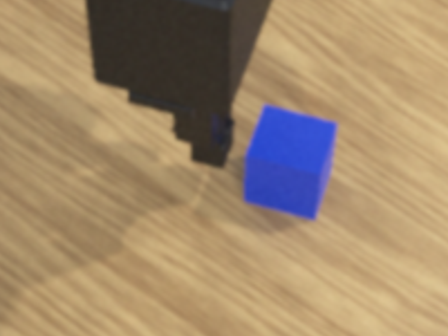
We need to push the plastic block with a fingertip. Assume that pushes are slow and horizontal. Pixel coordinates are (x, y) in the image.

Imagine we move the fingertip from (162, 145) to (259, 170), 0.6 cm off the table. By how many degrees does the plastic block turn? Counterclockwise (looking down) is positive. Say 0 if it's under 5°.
0
